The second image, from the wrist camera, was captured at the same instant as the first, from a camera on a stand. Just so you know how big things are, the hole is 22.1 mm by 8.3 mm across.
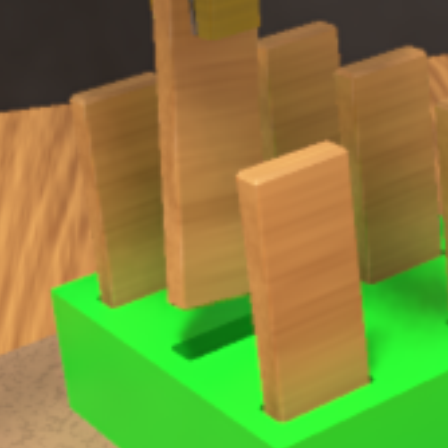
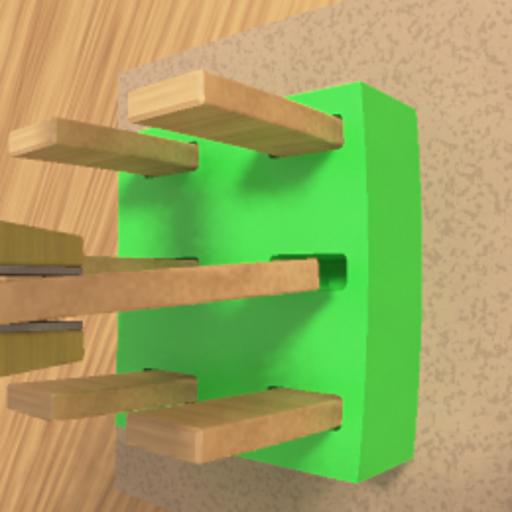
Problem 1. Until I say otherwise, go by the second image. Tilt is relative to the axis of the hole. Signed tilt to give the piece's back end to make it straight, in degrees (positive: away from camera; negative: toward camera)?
-8°
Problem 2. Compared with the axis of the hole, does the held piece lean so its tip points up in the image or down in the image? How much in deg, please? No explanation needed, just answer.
up, 5°
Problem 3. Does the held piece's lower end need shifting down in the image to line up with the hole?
no
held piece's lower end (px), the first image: (218, 298)
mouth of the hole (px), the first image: (225, 335)
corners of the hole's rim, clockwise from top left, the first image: (168, 347), (258, 310), (281, 323), (189, 362)
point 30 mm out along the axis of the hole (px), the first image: (207, 198)
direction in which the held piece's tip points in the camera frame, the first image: [0.04, 0.98, 0.17]
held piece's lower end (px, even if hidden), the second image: (286, 275)
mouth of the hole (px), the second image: (306, 271)
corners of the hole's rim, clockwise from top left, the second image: (269, 254), (347, 252), (347, 290), (268, 289)
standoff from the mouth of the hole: 0.80 cm
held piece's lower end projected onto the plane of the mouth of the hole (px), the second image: (306, 276)
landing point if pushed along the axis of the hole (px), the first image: (222, 333)
